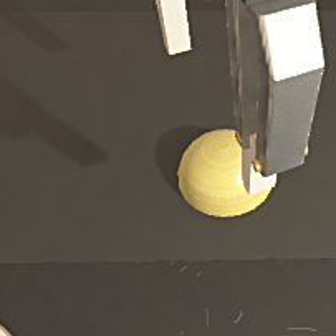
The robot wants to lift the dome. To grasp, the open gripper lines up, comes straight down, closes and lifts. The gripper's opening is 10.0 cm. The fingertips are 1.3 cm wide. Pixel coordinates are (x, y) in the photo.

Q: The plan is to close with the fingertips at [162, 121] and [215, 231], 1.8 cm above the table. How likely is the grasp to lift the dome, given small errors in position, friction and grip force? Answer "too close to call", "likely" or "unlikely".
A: unlikely
